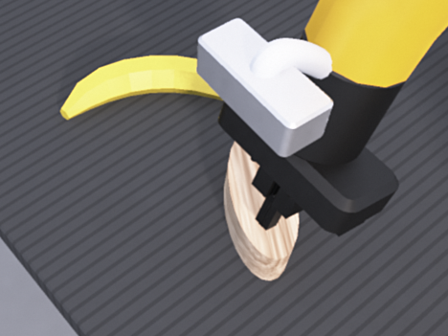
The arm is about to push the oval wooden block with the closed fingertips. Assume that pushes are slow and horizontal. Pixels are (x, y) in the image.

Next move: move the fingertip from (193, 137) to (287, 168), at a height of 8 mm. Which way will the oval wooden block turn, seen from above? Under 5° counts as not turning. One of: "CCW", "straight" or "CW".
CW
